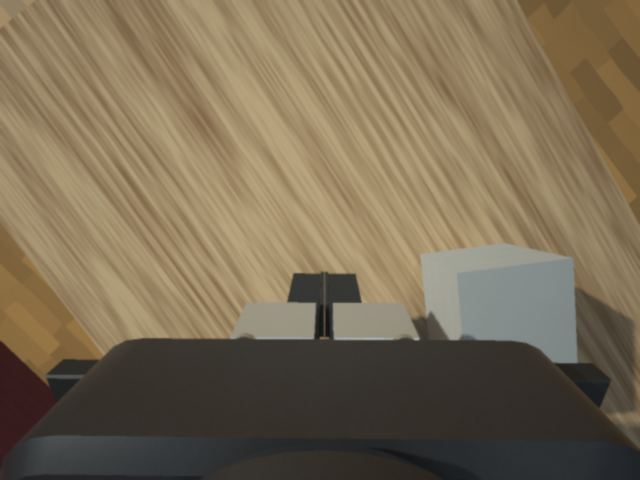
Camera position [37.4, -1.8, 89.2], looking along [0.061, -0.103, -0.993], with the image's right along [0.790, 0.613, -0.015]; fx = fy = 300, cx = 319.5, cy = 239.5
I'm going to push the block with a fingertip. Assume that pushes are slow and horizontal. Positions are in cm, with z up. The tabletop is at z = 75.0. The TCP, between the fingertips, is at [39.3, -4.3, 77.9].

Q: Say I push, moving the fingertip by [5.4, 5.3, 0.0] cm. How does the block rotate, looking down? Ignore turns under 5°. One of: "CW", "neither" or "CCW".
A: CW

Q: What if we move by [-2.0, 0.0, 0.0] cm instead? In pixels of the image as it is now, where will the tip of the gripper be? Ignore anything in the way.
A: [283, 255]

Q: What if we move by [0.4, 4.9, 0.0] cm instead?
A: [414, 191]

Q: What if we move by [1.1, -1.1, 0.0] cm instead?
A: [329, 325]

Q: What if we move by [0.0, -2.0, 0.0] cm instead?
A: [292, 326]
